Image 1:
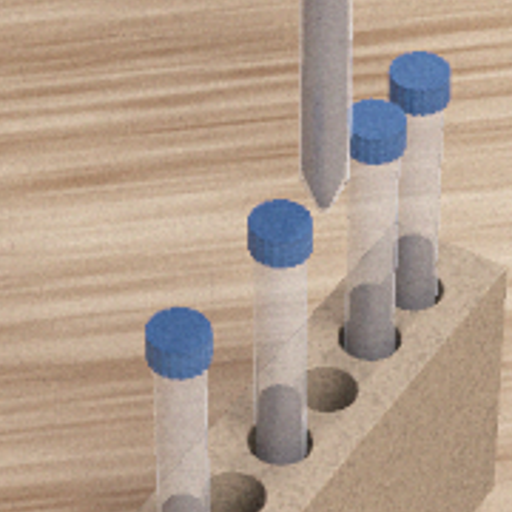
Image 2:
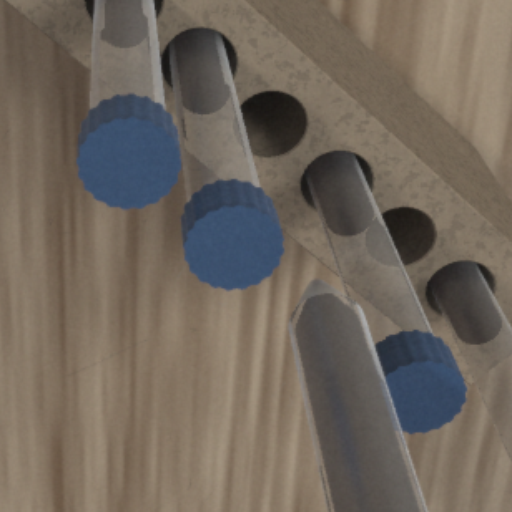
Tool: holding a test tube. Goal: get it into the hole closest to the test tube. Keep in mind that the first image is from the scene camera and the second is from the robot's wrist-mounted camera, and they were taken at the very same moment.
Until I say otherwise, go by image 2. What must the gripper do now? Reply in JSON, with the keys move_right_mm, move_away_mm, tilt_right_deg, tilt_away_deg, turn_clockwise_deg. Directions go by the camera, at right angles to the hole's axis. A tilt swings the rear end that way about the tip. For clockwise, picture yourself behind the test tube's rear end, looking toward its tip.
{"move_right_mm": 0.2, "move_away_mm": -0.7, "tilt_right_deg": 1, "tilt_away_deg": 0, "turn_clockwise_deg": 0}
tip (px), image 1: (323, 209)
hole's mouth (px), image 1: (325, 388)
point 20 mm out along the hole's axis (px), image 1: (326, 304)
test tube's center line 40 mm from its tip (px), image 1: (325, 16)
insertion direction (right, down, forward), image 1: [0.09, 0.79, 0.60]
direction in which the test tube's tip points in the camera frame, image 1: [0.09, 0.80, 0.59]
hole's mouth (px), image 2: (269, 125)
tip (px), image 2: (316, 286)
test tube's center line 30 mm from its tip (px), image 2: (366, 471)
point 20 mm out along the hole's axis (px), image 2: (289, 189)
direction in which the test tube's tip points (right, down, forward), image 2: [0.02, -0.46, 0.89]
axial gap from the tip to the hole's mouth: 41.8 mm
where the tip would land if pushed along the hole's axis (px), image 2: (269, 129)
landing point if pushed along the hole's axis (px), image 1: (321, 388)
